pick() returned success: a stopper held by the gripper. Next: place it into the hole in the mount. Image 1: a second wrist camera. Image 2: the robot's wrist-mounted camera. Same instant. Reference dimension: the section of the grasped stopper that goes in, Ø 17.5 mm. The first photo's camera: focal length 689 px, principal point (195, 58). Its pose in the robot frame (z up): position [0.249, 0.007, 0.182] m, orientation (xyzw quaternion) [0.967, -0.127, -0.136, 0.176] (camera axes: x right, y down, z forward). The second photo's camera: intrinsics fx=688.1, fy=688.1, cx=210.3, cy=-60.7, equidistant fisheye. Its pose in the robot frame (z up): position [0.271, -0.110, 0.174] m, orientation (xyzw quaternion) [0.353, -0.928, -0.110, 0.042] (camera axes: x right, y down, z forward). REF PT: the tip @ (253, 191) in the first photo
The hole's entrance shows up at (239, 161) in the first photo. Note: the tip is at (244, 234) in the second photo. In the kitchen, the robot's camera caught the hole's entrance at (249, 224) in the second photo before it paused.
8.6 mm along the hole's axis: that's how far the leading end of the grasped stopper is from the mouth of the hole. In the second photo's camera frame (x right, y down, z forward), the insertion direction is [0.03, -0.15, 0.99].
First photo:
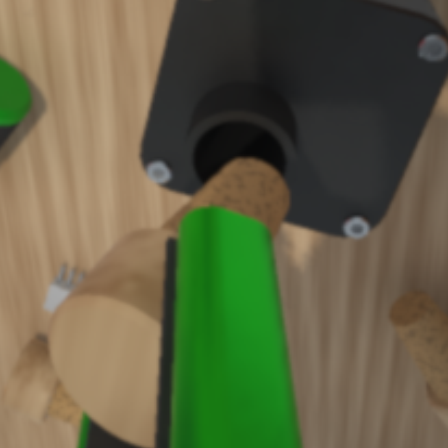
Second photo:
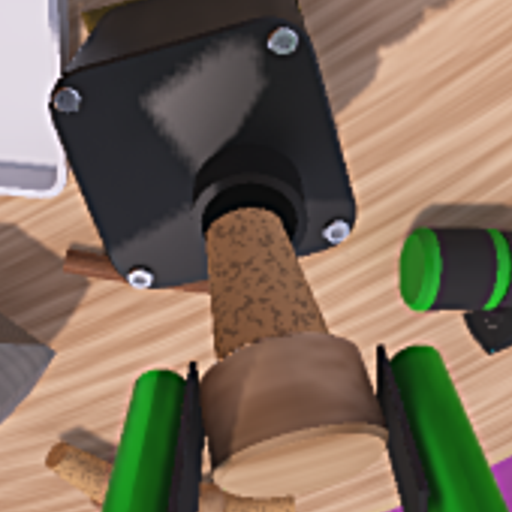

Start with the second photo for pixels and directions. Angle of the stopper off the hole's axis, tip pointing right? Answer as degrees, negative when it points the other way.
-9
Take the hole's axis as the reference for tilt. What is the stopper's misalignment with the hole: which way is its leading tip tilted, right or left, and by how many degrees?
Left, 9 degrees
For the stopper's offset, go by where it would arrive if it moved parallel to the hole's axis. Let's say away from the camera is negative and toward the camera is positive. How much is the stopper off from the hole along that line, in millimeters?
+3.2 mm
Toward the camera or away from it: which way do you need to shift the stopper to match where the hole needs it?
Away
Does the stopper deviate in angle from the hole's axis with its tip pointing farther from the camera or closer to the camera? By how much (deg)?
17° closer
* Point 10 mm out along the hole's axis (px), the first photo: (235, 191)
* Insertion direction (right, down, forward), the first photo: [0.13, -0.40, 0.91]
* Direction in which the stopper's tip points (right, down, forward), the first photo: [0.44, -0.37, 0.82]
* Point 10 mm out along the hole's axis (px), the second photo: (250, 253)
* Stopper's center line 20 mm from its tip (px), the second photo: (267, 325)
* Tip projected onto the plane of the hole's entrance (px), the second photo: (243, 210)
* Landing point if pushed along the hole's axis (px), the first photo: (256, 165)
